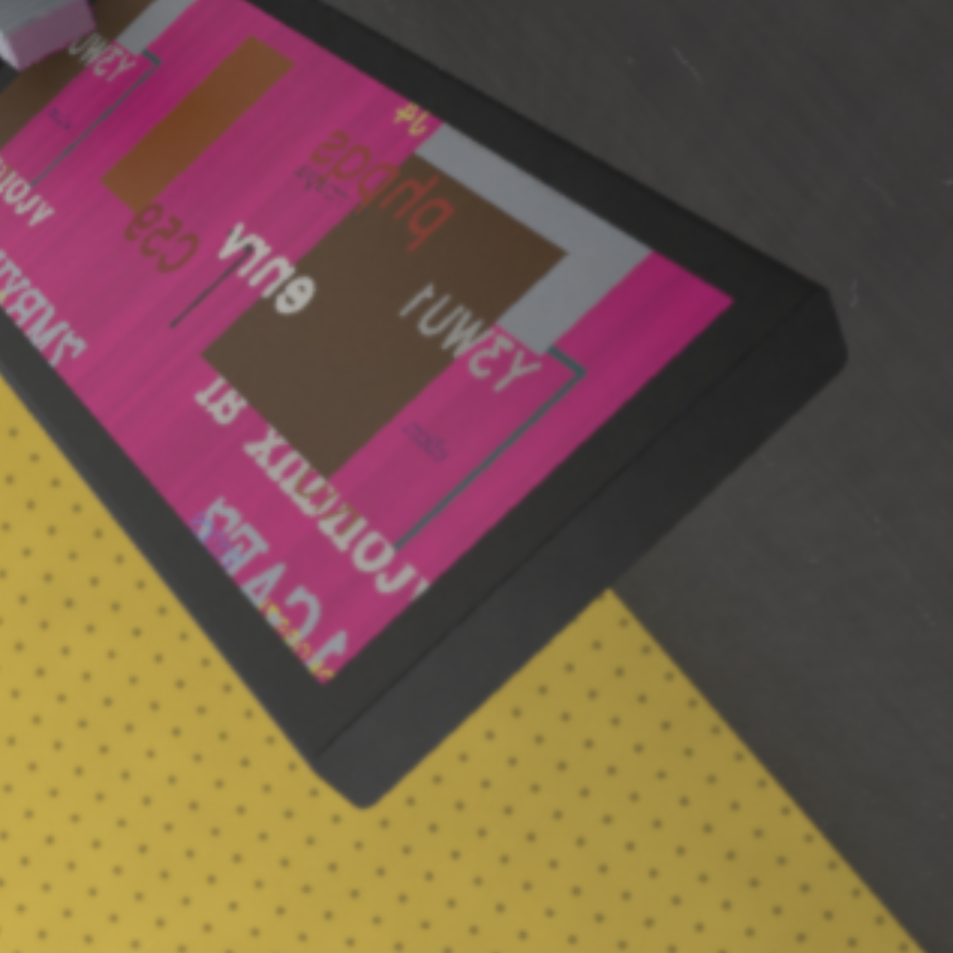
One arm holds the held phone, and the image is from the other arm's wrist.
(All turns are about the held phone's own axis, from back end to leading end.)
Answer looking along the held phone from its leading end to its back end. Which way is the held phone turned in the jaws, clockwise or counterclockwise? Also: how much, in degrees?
Counterclockwise, 16 degrees
